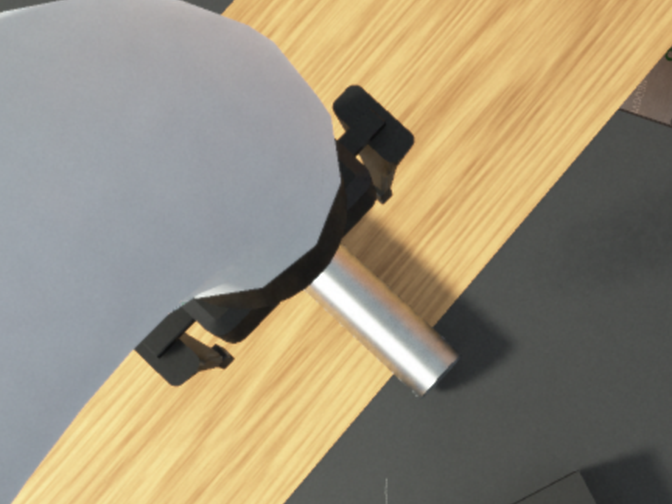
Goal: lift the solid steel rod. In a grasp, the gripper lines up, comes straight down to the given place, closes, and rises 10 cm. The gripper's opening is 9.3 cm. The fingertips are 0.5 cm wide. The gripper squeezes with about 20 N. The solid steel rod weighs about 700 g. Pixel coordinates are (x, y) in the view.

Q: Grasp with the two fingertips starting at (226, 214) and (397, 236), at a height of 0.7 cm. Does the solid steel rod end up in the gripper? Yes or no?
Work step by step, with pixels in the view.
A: Way in: clear.
The fingers overlap it by 2.3 cm from their tips.
They meet a corner or a slope.
That's too steep for friction to hold.
Answer: No
